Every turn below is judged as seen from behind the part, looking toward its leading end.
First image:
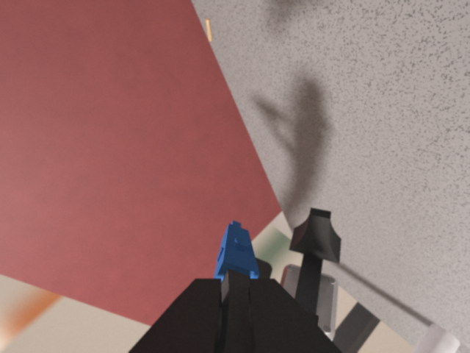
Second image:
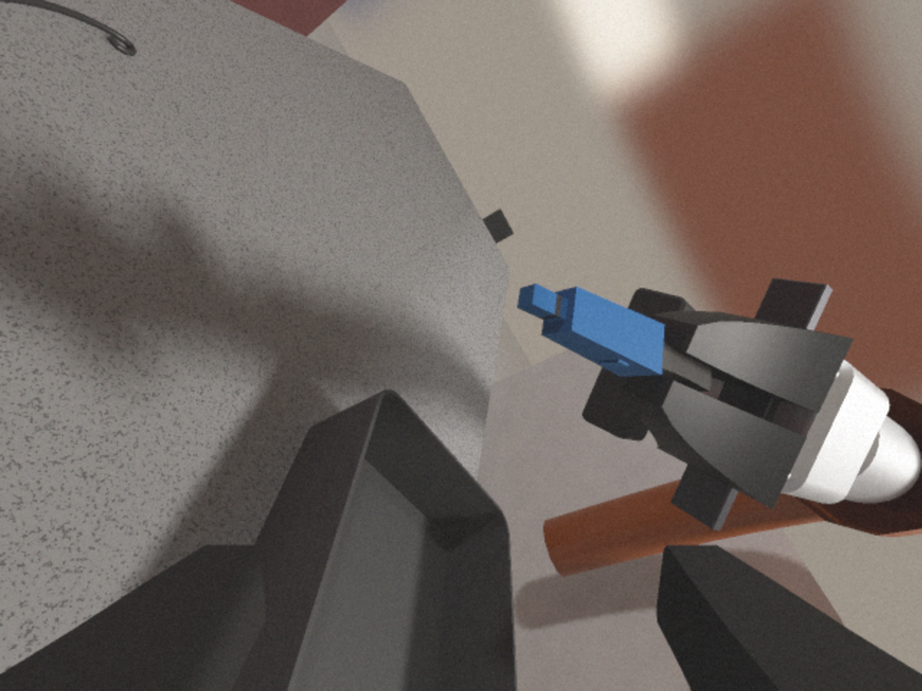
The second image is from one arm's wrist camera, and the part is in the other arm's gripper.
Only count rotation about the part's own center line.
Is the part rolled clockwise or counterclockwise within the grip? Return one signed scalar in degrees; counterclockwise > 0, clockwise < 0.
-21.7
